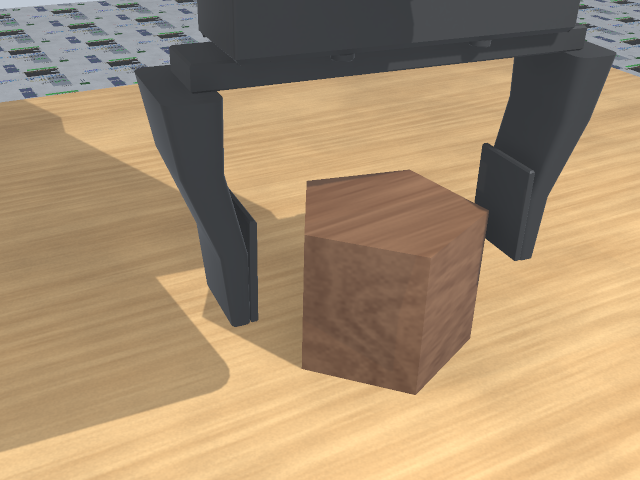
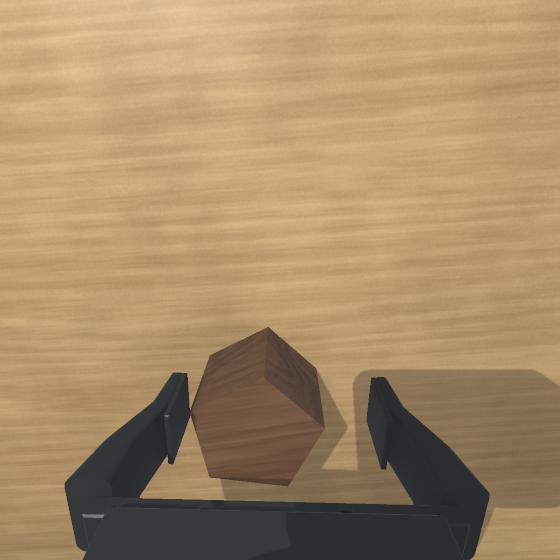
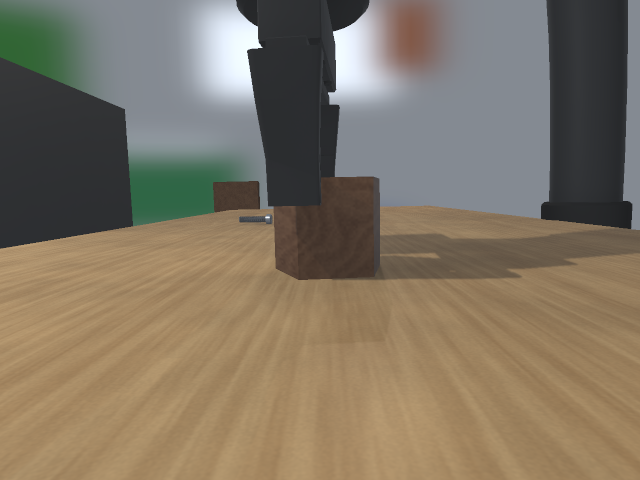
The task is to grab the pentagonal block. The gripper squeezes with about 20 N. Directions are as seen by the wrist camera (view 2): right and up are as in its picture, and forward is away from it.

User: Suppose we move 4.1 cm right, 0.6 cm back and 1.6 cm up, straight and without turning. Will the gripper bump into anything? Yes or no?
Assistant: Yes

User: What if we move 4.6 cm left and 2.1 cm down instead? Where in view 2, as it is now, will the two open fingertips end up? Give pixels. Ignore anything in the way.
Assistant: (76, 446) and (255, 450)

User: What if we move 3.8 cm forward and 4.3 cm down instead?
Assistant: (206, 457) and (351, 461)
